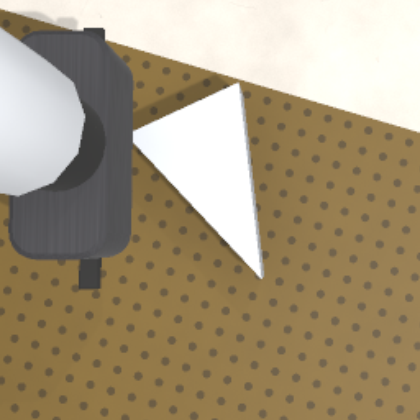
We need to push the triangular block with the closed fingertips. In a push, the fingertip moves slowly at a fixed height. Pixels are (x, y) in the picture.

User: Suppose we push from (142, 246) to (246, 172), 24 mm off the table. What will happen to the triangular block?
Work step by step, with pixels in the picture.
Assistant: In the picture, it goes mostly right.
The center of mass is at (212, 168).
The push's line passes below the center of mass.
Pushing right, below the center of mass, turns it counterclockwise.
Answer: It slides, and turns counterclockwise by about 45° (seen from above).
